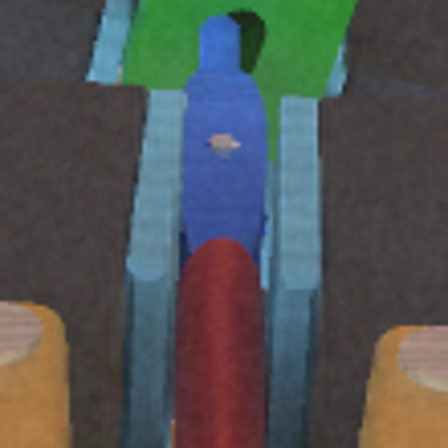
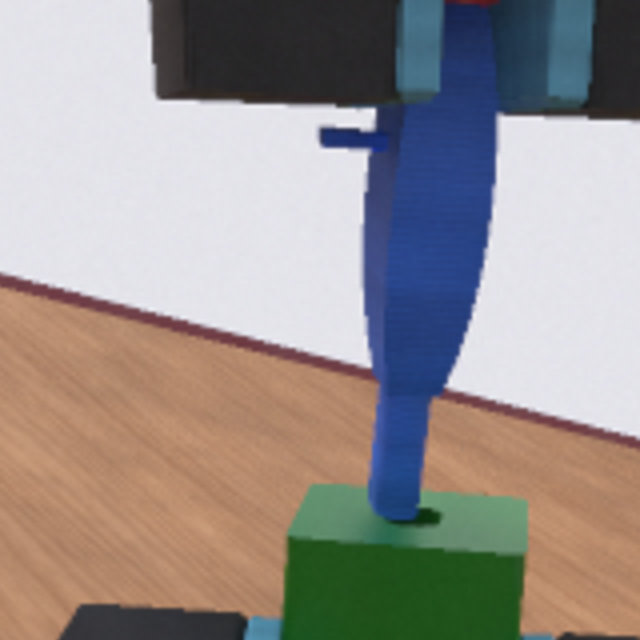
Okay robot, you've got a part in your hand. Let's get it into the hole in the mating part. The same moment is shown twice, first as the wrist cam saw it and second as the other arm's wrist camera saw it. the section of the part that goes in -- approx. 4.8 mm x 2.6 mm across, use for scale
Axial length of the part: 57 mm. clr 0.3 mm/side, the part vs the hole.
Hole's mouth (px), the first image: [237, 46]
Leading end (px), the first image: [219, 44]
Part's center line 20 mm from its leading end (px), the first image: [219, 223]
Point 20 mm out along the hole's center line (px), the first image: [231, 196]
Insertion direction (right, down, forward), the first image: [0.04, -0.52, 0.86]
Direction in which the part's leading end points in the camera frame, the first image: [0.01, -0.59, 0.80]
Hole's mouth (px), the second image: [412, 516]
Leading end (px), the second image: [391, 507]
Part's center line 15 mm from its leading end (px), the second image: [422, 241]
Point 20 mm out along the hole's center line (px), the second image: [438, 152]
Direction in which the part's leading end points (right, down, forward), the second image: [-0.10, 0.91, 0.40]
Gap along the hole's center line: 0 mm
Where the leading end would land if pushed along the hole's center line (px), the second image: [391, 515]
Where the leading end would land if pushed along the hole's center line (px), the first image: [219, 42]
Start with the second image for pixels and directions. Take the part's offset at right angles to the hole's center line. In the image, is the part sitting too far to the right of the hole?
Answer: No
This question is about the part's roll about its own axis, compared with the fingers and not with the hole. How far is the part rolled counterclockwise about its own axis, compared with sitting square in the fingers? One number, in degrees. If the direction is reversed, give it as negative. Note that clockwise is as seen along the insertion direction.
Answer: 0
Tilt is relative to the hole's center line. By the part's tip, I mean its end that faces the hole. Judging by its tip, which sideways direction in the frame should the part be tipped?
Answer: Right
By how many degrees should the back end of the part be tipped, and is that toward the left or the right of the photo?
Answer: 3°, toward the left.
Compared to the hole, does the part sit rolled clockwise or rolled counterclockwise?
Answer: Counterclockwise
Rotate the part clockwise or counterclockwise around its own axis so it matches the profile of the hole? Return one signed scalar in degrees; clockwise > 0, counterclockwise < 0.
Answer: +14
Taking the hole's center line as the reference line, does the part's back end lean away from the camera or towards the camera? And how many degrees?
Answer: 5° towards
